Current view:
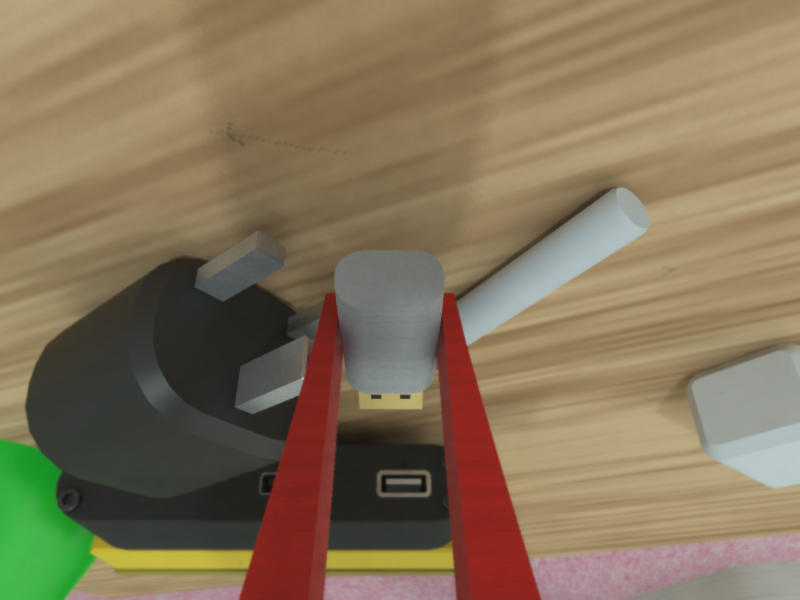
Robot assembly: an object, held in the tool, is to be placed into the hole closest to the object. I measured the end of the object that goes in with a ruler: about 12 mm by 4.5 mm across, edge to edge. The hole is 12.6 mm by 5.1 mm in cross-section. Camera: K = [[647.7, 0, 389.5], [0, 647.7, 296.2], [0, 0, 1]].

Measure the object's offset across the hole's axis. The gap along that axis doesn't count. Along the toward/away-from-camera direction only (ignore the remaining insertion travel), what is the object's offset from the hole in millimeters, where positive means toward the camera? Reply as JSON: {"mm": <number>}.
{"mm": 4.2}
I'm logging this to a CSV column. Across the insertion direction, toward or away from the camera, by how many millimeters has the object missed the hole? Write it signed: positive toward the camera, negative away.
4.2
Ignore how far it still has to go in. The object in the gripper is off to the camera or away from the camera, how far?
To the camera, 4.2 mm.
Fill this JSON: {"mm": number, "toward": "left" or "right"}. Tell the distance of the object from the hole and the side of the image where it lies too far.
{"mm": 3.5, "toward": "left"}
